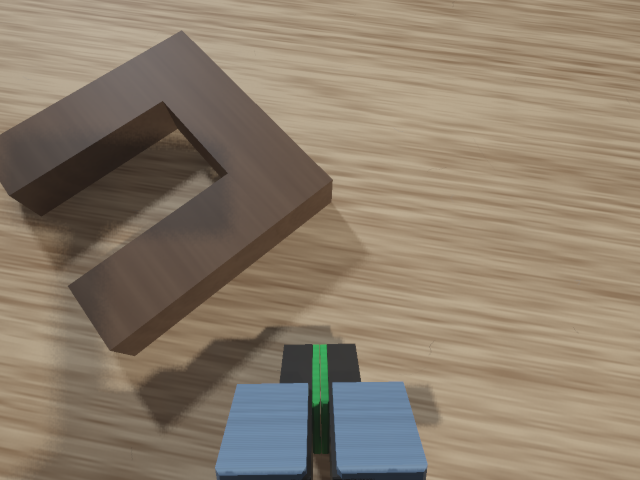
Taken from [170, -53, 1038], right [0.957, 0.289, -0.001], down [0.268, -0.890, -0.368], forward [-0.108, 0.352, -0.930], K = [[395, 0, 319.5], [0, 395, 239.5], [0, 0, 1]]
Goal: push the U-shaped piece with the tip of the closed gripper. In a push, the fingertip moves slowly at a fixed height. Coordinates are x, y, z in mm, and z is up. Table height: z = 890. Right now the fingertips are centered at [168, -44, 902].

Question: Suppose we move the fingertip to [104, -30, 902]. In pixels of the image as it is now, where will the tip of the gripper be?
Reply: [162, 274]

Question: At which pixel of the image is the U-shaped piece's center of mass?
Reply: [174, 166]

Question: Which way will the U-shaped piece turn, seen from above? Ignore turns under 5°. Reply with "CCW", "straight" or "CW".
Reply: CW
